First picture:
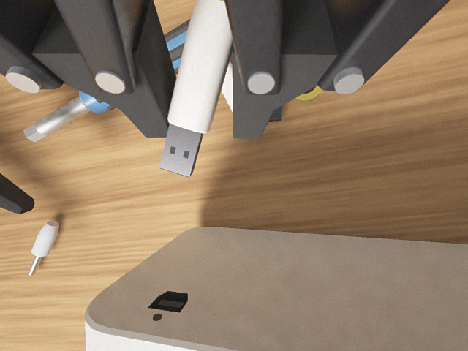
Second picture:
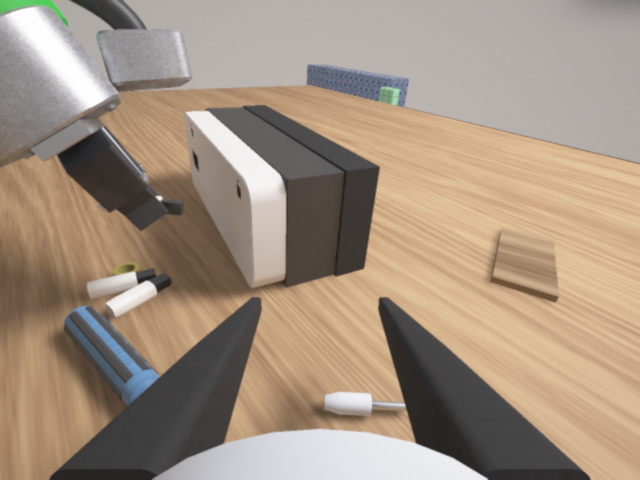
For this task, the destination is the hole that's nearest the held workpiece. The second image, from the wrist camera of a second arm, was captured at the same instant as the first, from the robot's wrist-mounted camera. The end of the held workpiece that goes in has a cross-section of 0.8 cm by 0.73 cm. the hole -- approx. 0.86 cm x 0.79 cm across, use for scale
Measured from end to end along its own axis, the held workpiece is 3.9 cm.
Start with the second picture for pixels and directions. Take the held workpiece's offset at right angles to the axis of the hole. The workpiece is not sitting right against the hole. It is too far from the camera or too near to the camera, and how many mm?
Too far from the camera, by 2.1 mm.
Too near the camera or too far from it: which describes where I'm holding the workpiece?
Too far from it.
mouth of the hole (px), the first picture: (171, 300)
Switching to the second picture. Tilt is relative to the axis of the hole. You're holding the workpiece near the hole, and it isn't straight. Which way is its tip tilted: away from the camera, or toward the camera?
toward
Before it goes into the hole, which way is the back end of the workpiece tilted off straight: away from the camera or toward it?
The back end is tilted 15° away from the camera.
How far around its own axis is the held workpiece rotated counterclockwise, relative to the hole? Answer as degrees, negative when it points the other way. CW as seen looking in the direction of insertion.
+12
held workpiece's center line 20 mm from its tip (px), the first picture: (197, 95)
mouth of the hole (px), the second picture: (238, 191)
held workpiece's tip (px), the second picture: (182, 208)
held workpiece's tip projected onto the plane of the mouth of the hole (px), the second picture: (239, 200)
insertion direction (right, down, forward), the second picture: [0.88, -0.19, 0.43]
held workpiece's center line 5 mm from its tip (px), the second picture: (173, 207)
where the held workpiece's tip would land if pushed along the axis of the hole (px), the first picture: (179, 289)
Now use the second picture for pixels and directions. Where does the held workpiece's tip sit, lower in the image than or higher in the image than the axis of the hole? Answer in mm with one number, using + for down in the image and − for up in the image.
+5.1
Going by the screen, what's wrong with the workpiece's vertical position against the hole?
It's low
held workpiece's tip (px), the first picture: (178, 169)
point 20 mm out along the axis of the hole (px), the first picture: (170, 224)
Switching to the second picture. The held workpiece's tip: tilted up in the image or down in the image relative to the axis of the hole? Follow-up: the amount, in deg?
15° down
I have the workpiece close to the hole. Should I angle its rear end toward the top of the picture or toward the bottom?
Bottom
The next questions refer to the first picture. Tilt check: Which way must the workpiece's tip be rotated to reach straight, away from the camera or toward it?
The tip must be rotated 16° toward the camera.
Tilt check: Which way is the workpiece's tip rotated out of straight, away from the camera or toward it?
The tip is rotated 16° away from the camera.
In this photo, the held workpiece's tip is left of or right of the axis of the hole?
right
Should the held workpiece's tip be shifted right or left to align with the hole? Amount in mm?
2.2 mm left
